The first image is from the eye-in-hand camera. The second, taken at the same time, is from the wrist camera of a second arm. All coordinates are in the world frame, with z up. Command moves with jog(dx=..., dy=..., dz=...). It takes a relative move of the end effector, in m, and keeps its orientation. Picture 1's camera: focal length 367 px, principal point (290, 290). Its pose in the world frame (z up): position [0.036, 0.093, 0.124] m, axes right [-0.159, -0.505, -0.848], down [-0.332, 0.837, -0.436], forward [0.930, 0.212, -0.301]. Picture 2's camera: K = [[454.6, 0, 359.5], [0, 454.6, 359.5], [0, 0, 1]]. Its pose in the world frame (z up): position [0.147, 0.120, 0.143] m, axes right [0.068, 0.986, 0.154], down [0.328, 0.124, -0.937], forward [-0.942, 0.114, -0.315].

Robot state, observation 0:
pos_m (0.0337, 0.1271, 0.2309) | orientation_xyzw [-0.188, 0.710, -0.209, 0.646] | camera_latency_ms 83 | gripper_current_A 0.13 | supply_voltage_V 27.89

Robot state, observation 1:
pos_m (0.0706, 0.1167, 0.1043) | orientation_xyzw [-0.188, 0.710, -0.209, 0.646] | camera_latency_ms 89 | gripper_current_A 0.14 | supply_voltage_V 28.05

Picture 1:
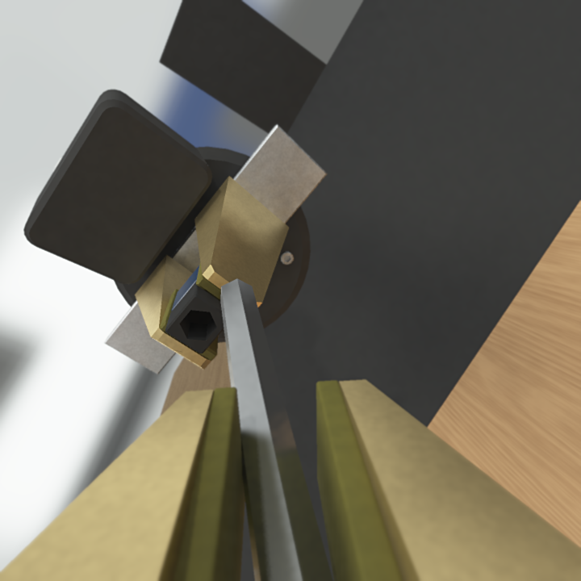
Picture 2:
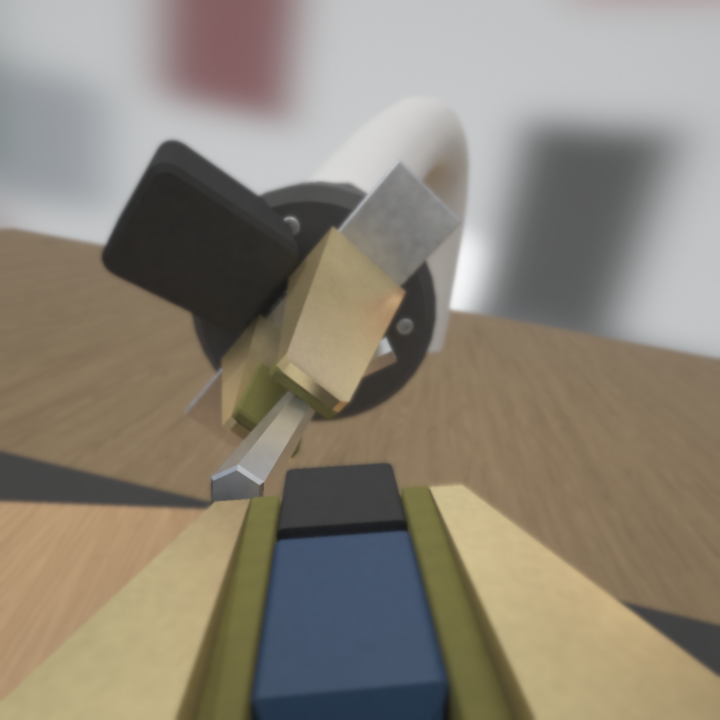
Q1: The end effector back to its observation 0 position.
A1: jog(dx=-0.0369, dy=0.0104, dz=0.1266)
